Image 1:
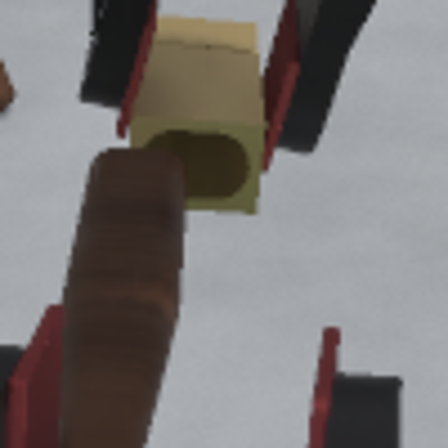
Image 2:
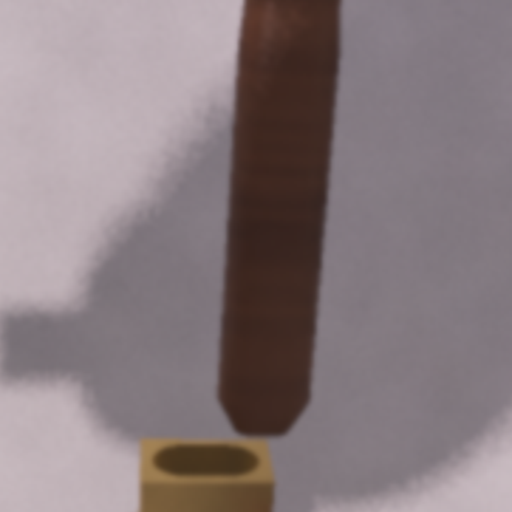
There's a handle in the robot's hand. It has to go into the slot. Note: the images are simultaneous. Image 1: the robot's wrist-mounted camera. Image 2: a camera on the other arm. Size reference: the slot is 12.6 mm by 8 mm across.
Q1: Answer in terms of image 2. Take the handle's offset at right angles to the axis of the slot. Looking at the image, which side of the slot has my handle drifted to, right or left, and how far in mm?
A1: Right, 6.2 mm
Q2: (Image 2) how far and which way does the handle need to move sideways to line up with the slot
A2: 6.2 mm left
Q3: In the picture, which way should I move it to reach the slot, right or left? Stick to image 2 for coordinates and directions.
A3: left
